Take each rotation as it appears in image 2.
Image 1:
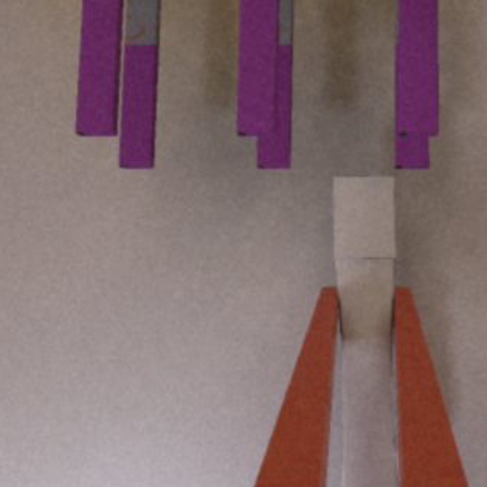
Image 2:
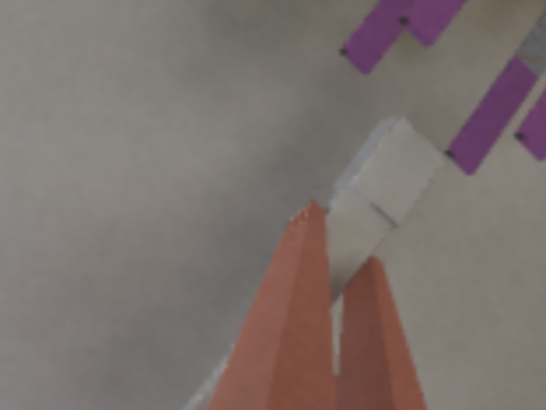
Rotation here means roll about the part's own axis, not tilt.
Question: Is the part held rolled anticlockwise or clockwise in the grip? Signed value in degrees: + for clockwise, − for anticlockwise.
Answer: 0
